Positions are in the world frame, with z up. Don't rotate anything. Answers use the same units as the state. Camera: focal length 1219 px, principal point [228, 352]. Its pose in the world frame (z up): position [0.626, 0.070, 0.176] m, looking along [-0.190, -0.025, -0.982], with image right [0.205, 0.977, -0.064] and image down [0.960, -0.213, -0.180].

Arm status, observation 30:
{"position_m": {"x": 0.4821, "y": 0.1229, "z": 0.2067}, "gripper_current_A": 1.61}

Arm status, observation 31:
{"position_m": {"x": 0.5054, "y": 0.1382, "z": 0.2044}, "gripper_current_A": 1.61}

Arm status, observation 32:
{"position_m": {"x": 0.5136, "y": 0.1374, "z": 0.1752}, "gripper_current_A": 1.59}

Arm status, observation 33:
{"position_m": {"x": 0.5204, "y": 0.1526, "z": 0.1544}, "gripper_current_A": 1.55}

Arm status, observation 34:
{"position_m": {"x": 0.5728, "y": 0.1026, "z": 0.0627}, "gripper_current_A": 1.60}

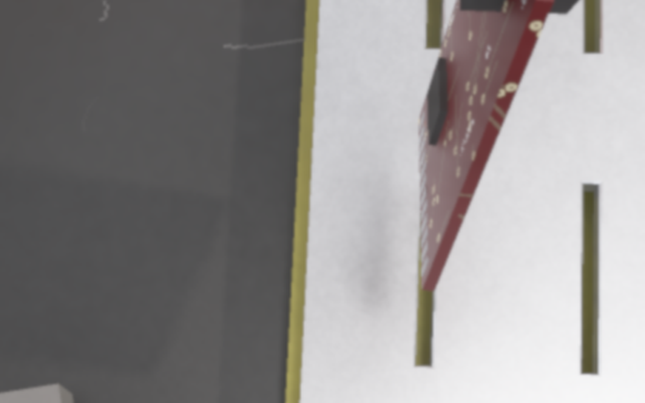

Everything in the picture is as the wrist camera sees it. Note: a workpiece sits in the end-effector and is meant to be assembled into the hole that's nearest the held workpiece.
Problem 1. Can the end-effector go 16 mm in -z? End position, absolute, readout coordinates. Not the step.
{"x": 0.5728, "y": 0.1026, "z": 0.0467}
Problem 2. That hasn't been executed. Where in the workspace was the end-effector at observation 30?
{"x": 0.4821, "y": 0.1229, "z": 0.2067}
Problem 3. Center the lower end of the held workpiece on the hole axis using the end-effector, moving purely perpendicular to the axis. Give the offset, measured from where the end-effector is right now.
{"x": 0.0047, "y": 0.0006, "z": 0.0000}
